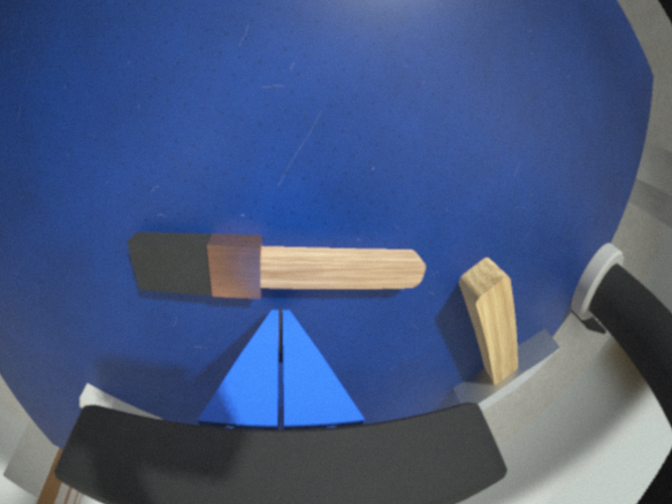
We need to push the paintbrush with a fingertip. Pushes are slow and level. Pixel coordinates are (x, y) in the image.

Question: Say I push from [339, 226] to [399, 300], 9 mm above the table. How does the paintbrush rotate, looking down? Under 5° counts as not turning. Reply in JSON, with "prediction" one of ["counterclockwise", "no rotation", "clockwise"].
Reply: {"prediction": "clockwise"}
